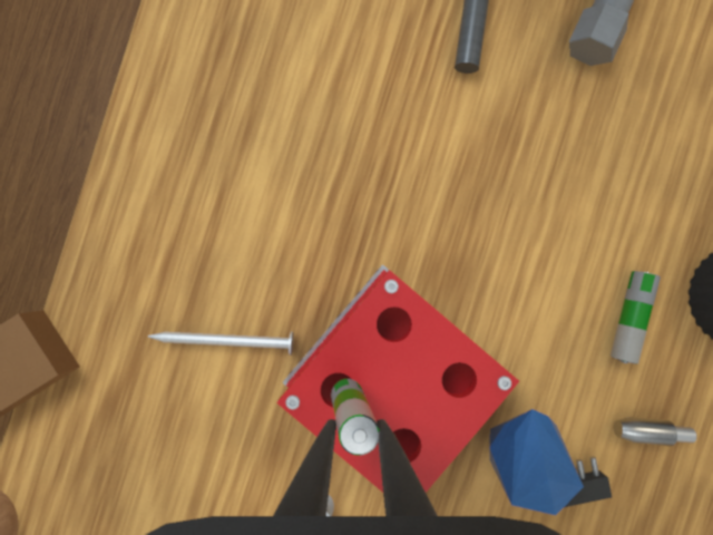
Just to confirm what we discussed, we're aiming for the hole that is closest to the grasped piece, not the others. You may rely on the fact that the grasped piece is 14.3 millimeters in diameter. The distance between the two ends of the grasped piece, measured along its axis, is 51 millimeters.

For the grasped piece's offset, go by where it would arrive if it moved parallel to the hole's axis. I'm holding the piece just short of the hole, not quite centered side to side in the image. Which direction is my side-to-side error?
Rightward.

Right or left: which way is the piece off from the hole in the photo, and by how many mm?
Right, 4.2 mm

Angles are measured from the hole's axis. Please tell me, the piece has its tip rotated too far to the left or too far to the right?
Too far to the left.

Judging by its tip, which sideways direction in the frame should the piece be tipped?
Right

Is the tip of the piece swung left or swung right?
It's swung left.
